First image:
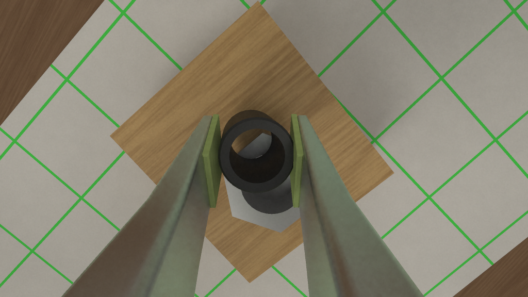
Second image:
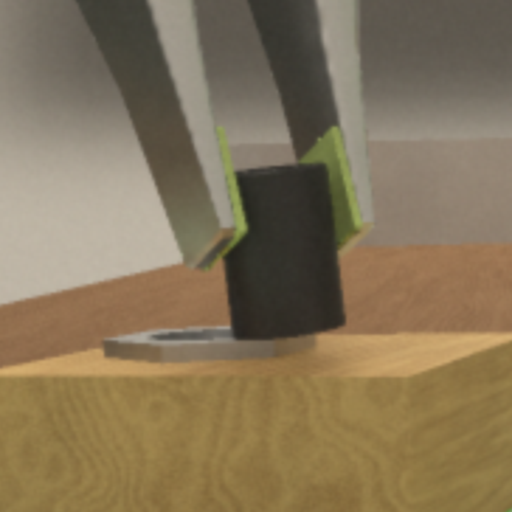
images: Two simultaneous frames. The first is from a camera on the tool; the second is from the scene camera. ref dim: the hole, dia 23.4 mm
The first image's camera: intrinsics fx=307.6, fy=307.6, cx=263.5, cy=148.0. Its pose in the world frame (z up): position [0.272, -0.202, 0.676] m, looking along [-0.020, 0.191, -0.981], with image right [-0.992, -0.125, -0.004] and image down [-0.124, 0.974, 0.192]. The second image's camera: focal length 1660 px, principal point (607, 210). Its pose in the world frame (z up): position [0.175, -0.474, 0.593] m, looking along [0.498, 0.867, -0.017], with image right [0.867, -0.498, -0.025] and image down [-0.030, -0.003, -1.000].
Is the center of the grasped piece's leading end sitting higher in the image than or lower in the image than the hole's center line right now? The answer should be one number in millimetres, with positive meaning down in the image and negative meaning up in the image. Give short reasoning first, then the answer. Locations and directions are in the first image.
Leading end at (251, 138), hole at (271, 184)
Gap along the axis ≈ 1.2 mm
Pushed straight in, it lands at (251, 138)
Its miss has a component of 46.3 px up in the image
Scale that way ≈ 2.67 px/mm
Offset = 46.3 / 2.67 = 17.3 mm
=> -17.3

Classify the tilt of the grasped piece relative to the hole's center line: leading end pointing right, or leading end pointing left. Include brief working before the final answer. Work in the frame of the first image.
Leading end at (251, 138)
20 mm back along its center line: (254, 149)
If it were straight, that would be at (248, 149)
The difference has a component of 6.9 px right
At about 3.42 px/mm, that's 6.9 / 3.42 = 2.0 mm
Its tail end leans asin(2.0 / 20) = 6° that way, so its leading end points left
=> Left
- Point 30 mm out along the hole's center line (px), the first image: (274, 217)
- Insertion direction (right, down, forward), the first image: [0.00, -0.19, 0.98]
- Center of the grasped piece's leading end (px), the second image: (289, 330)
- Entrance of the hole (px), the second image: (211, 334)
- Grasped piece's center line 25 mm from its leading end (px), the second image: (273, 194)
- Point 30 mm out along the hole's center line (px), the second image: (207, 174)
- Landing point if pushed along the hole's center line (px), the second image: (289, 336)
